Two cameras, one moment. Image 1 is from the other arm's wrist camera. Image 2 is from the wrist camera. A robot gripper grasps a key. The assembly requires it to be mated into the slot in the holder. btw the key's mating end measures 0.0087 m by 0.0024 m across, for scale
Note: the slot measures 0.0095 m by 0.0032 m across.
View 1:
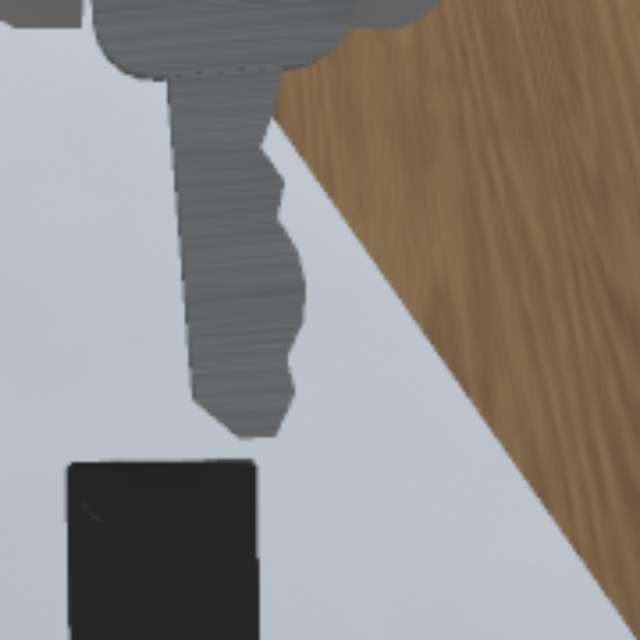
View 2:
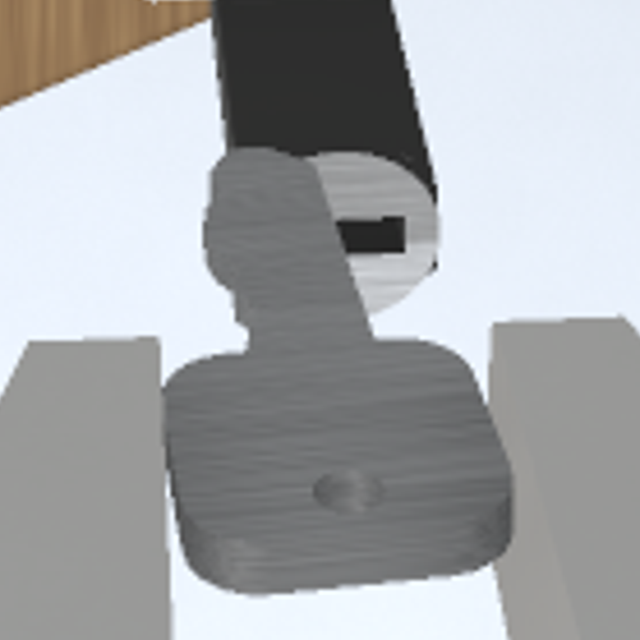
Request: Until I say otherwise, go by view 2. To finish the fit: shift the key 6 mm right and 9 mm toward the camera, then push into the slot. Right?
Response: Not yet. That move goes the wrong way. Tilt the key's rear end 4.6 degrees left and 4.8 degrees away from the camera, pivoting on its tip. Shift the key 6 mm right and 9 mm away from the camera. Then guide it straight in.
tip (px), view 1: (256,436)
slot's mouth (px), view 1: (159,461)
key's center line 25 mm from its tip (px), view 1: (229,90)
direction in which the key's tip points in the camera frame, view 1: [0.09, 0.99, 0.08]
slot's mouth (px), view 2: (338,237)
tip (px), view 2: (246,163)
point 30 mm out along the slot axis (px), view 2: (389,523)
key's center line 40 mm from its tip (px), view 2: (346,506)
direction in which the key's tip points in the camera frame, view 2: [-0.12, -0.35, 0.93]
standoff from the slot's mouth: 2 mm
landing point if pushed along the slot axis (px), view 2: (244,149)
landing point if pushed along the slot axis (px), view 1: (256,460)

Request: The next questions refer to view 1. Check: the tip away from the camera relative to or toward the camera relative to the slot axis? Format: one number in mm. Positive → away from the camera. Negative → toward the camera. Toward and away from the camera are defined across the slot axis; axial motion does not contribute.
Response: -7

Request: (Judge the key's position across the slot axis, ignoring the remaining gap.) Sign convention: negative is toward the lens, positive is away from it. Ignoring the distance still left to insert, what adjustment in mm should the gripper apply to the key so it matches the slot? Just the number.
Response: 7

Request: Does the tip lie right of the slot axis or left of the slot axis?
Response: right
